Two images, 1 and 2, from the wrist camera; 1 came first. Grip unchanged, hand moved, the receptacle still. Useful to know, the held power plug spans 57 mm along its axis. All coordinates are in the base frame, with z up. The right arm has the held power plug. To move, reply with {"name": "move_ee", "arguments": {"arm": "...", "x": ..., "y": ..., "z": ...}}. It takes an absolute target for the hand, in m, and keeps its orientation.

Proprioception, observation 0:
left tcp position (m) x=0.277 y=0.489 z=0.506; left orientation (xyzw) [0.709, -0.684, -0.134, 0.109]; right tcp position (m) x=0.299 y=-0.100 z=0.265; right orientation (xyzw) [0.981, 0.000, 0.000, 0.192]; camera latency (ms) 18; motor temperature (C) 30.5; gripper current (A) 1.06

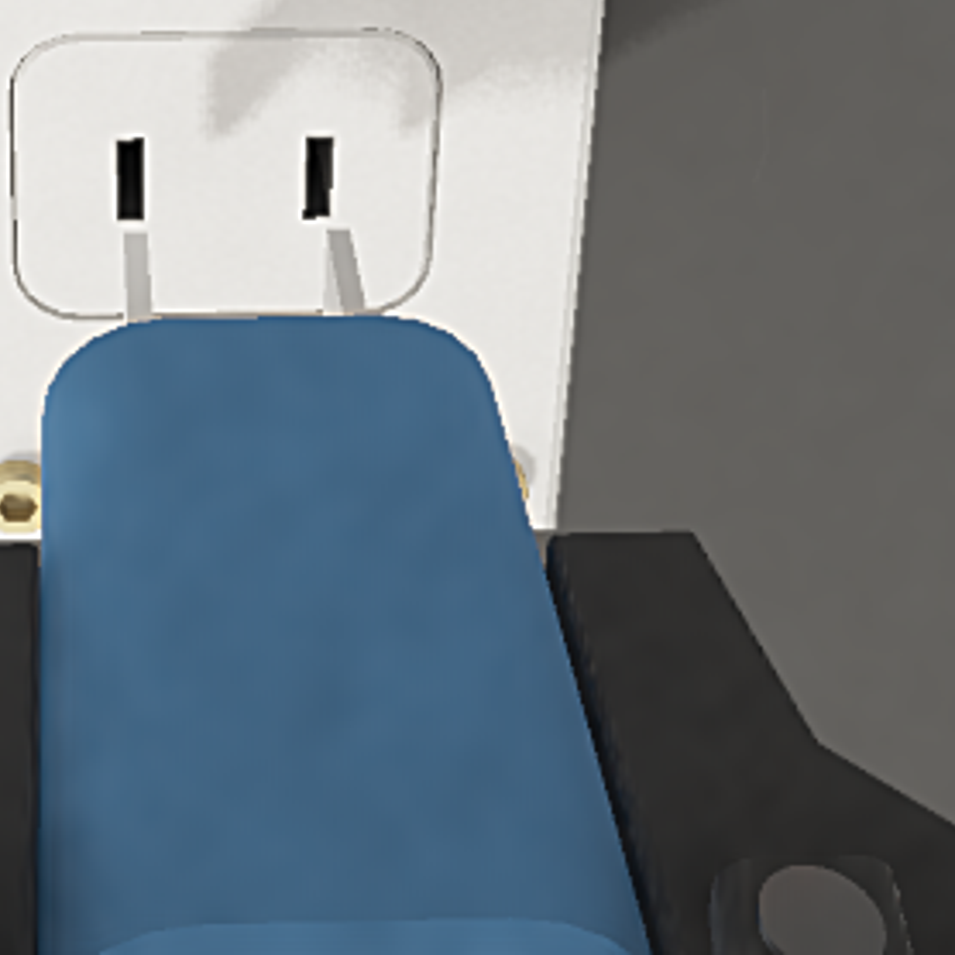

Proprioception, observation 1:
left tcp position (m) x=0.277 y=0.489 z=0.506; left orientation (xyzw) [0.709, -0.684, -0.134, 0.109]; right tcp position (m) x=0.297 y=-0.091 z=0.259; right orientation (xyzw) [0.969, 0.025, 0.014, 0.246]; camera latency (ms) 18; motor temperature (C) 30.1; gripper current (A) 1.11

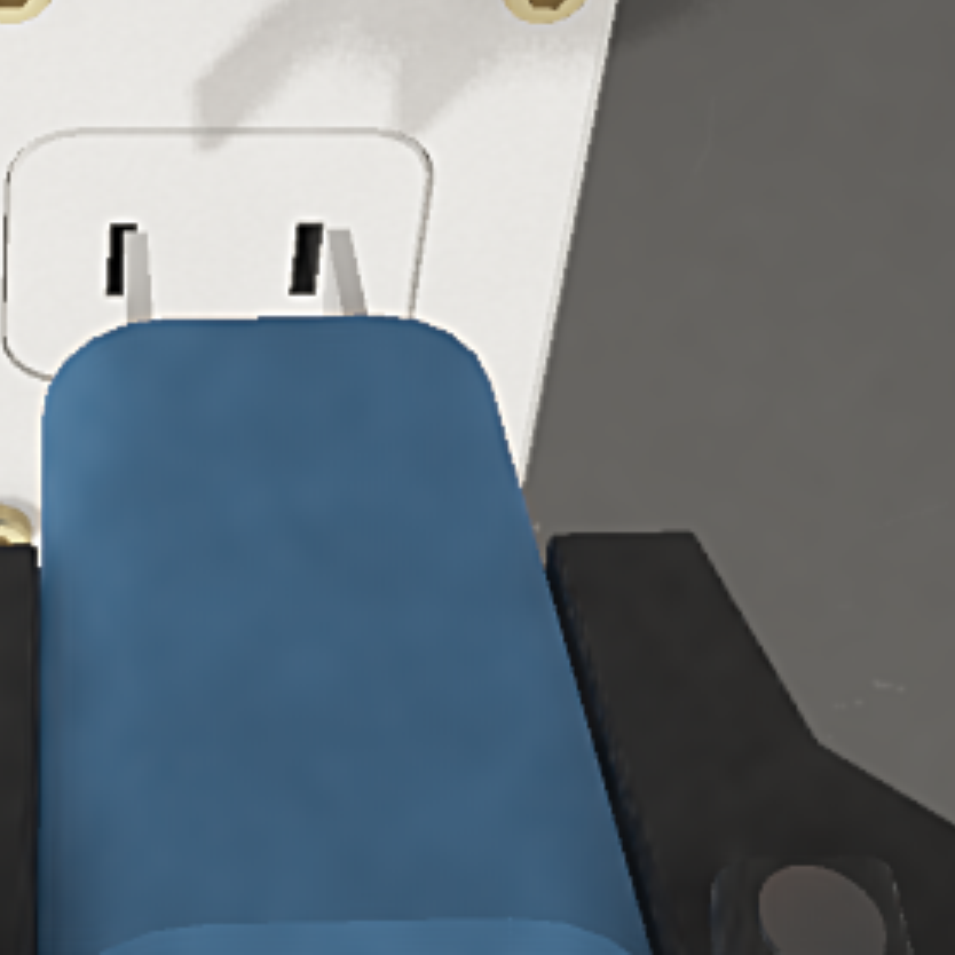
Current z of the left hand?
0.506 m

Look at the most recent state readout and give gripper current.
1.11 A

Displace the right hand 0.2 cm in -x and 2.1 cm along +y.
{"name": "move_ee", "arguments": {"arm": "right", "x": 0.295, "y": -0.070, "z": 0.259}}

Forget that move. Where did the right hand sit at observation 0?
x=0.299 y=-0.100 z=0.265
